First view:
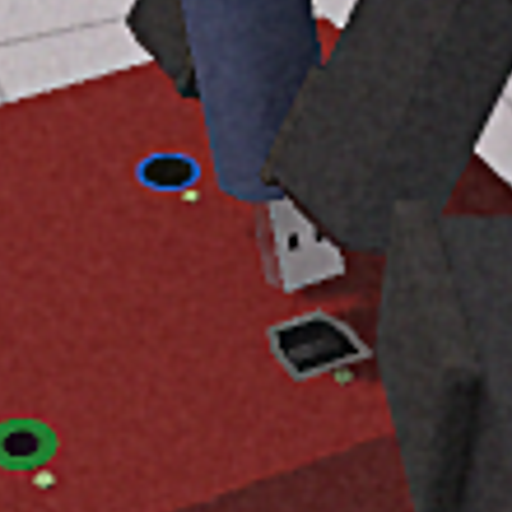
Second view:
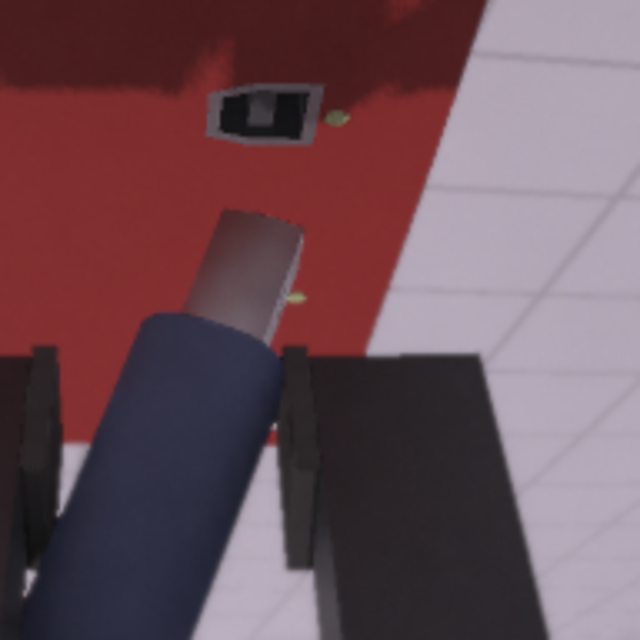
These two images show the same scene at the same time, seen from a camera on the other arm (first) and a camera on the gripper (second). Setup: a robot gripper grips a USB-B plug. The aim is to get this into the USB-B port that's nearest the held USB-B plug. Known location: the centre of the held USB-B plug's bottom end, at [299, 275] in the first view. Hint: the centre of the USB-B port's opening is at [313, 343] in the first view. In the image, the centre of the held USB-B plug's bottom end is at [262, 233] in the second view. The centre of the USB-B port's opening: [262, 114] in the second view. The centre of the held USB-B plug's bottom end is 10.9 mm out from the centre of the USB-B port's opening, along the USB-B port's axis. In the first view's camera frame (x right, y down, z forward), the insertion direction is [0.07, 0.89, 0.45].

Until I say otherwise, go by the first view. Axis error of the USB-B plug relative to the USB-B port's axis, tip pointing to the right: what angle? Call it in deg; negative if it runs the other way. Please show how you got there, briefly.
Tip at [299, 275]
30 mm back along its center line: [253, 35]
If it were straight, that would be at [300, 65]
The difference has a component of 49.0 px to the left
At about 8.77 px/mm, that's 49.0 / 8.77 = 5.6 mm
Its rear end leans asin(5.6 / 30) = 11° that way, so its tip points to the right
So: 11
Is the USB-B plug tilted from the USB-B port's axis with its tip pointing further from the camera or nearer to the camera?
nearer
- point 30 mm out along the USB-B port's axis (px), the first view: [315, 141]
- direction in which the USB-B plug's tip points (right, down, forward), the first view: [0.20, 0.97, 0.13]
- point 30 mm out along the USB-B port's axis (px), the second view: [273, 434]
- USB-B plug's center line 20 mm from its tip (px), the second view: [182, 438]
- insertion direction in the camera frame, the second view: [0.00, -0.84, 0.54]
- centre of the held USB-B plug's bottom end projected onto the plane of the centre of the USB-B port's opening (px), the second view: [258, 125]
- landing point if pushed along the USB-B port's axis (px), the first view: [299, 346]
